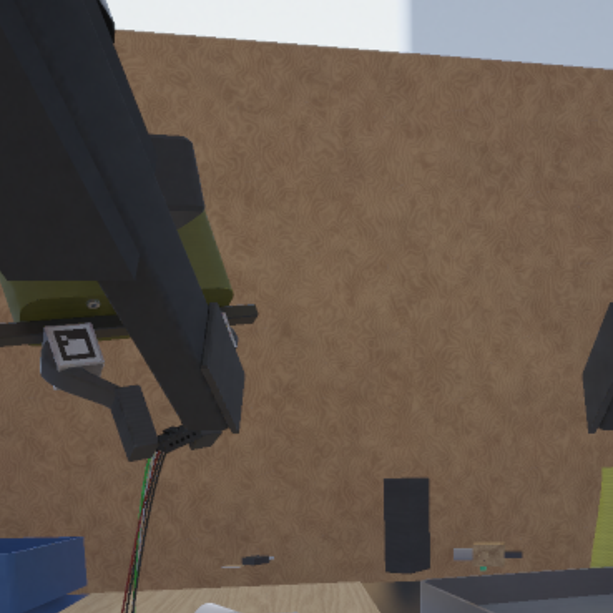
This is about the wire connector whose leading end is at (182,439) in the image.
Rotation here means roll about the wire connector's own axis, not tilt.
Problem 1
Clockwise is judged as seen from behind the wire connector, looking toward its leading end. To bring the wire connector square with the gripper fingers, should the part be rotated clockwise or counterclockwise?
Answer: counterclockwise
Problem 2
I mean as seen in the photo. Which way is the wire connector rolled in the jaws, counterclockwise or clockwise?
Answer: counterclockwise
